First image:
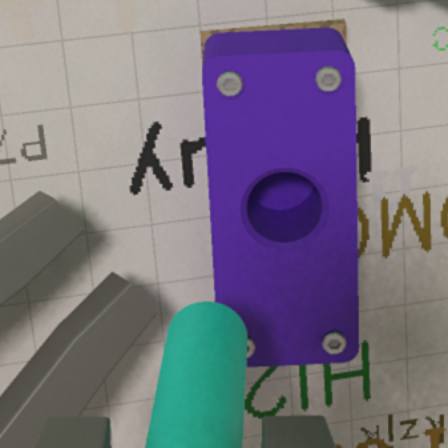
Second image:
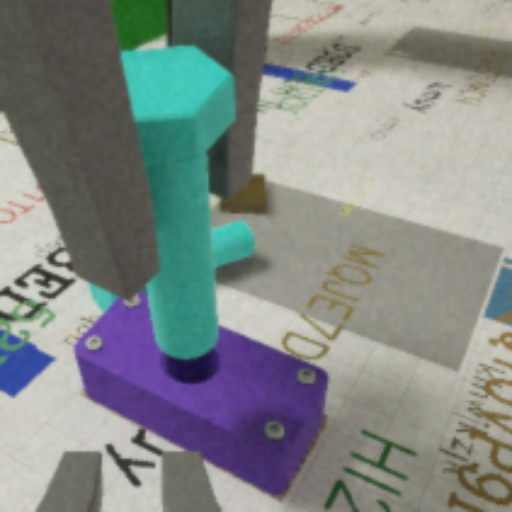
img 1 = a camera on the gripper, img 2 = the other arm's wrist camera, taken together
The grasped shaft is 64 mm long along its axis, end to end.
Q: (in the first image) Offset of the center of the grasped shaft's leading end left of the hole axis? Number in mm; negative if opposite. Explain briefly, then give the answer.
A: Tip at (207, 338), hole at (284, 209)
Gap along the axis ≈ 33.7 mm
Pushed straight in, it lands at (209, 259)
Its miss has a component of 77.5 px left
Scale that way ≈ 4.8 px/mm
Offset = 77.5 / 4.8 = 16.1 mm
Answer: 16.1
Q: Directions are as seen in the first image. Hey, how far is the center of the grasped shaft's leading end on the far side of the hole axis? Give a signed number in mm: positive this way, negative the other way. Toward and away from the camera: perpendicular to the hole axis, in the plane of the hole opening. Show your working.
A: The first image: tip at (207, 338), hole at (284, 209)
The second image: tip at (186, 333), hole at (192, 358)
Let g be the gap along the axis, d the offset away from the first image's camera, and s the offset to the right in the first image
s ≈ -16.2 mm
In the first image it looks 20.8 mm out along the axis: 0.38 g + 0.92 d + 0.09 s = 20.8
In the second image it looks 5.9 mm out along the axis: 0.62 g - 0.45 d + 0.64 s = 5.9
Solving: g = 33.7 mm, d = 10.3 mm
Answer: 10.3
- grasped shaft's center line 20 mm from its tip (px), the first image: (200, 398)
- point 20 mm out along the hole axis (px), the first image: (290, 249)
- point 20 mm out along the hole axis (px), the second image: (188, 311)
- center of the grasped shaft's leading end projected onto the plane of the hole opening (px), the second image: (193, 415)
